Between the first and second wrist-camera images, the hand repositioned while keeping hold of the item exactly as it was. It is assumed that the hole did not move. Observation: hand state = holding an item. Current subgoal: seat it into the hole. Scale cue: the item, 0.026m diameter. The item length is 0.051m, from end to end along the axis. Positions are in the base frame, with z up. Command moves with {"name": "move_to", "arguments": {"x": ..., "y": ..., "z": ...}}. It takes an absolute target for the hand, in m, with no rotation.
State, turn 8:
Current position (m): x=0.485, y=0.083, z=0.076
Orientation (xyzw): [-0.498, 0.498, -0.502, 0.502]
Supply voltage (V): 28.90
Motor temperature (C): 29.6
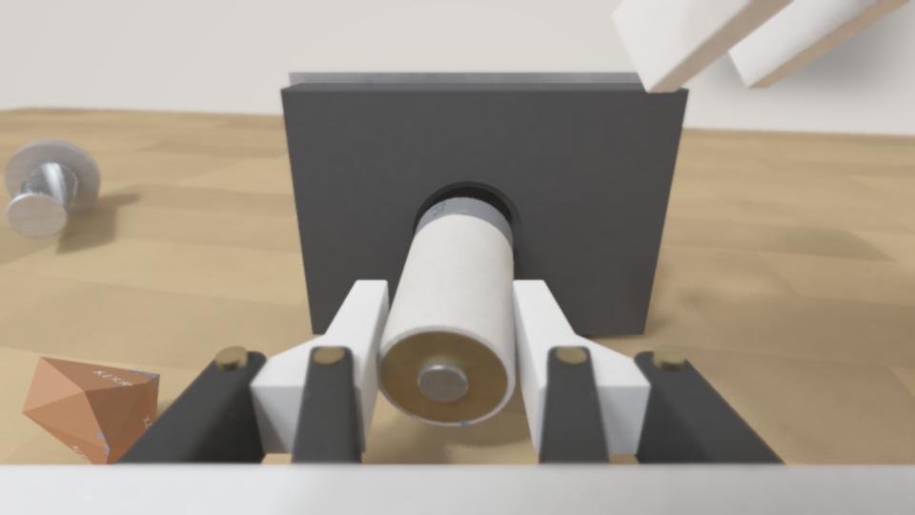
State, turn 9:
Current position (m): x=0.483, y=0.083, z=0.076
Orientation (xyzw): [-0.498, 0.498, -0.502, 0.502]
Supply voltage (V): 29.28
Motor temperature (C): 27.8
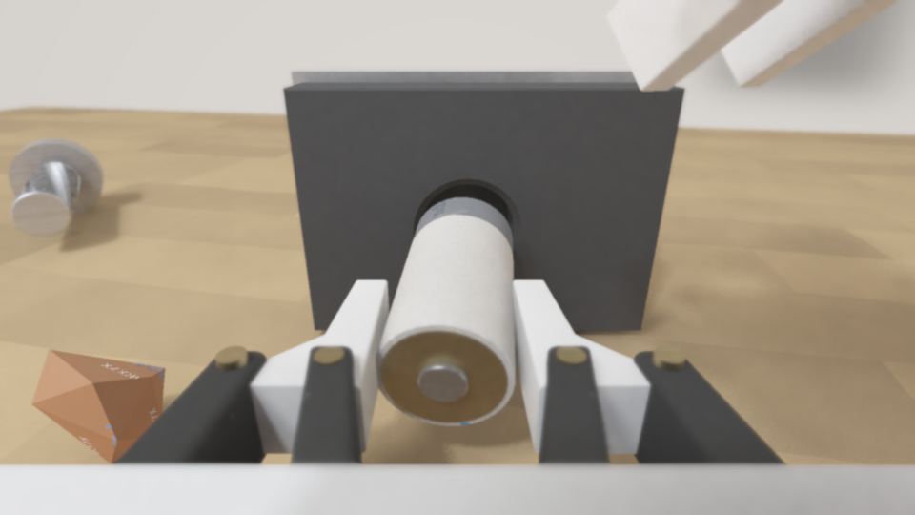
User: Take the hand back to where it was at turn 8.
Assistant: {"name": "move_to", "arguments": {"x": 0.485, "y": 0.083, "z": 0.076}}
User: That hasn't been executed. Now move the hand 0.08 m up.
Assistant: {"name": "move_to", "arguments": {"x": 0.483, "y": 0.083, "z": 0.156}}
